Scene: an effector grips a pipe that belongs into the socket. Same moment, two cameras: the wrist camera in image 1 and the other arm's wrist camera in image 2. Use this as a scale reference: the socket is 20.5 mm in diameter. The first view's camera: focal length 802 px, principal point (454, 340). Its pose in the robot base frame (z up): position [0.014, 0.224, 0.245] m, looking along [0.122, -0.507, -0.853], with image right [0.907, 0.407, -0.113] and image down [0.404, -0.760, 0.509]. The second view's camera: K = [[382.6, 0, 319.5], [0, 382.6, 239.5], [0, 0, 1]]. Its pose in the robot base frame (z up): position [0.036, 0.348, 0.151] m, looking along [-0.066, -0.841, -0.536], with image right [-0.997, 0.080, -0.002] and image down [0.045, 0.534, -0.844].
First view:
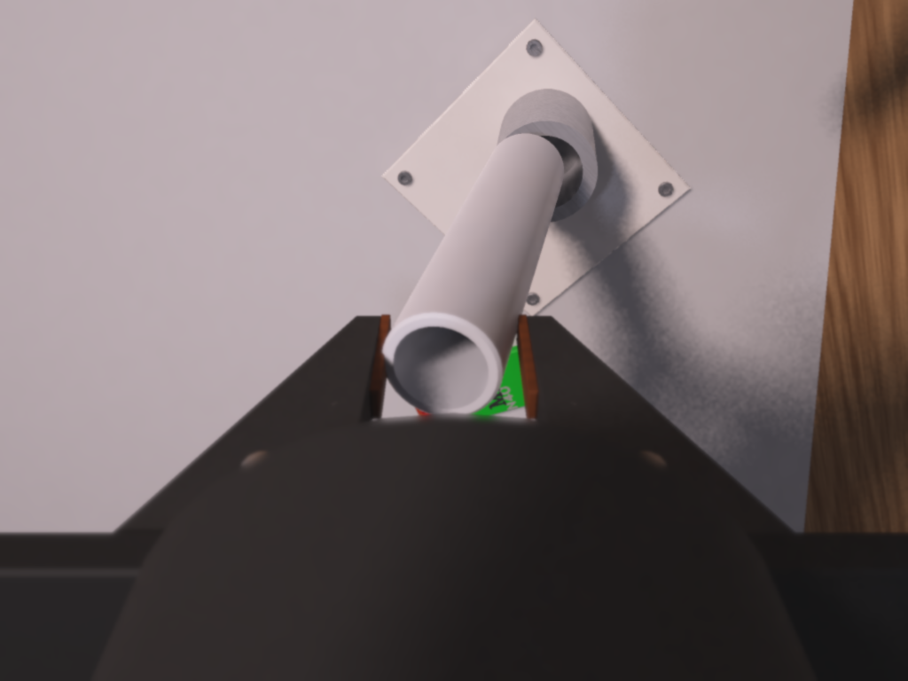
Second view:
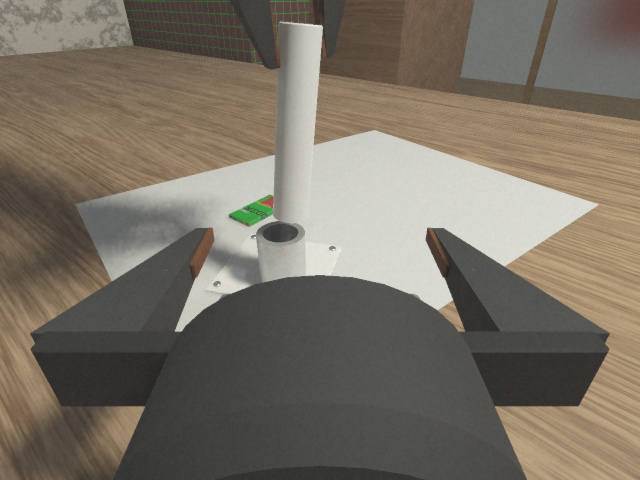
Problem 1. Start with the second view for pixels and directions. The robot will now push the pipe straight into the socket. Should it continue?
No. Tilt the pipe's back end 5° left and 3° closer to the camera, pivoting on its tip. Move the pipe 6.1 mm left and 2.5 mm farther from the camera. Then slide it straight in.
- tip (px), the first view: (525, 171)
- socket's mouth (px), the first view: (544, 173)
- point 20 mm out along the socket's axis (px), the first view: (542, 200)
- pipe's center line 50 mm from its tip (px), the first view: (490, 254)
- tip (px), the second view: (290, 215)
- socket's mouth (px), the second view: (280, 232)
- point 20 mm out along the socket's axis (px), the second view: (278, 201)
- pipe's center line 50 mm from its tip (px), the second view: (295, 123)
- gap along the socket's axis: 12.5 mm
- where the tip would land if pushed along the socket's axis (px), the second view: (291, 234)
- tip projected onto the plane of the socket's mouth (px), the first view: (527, 155)

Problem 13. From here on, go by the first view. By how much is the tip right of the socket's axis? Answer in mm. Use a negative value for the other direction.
-4.8

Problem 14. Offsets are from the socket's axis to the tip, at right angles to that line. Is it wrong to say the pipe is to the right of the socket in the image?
Yes
